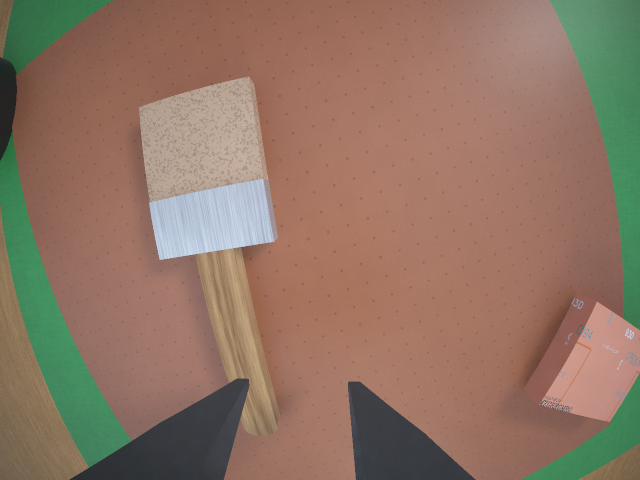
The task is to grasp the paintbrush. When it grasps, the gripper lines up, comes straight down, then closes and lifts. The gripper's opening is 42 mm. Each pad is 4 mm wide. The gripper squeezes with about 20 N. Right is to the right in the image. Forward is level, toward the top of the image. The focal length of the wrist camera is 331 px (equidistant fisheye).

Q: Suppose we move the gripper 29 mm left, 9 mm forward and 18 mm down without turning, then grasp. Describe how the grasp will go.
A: It's held firmly, and lifts cleanly.

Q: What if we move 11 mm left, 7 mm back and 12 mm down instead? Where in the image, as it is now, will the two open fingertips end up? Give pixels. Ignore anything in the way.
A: (233, 378) and (322, 382)

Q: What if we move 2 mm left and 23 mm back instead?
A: (248, 421) and (341, 424)
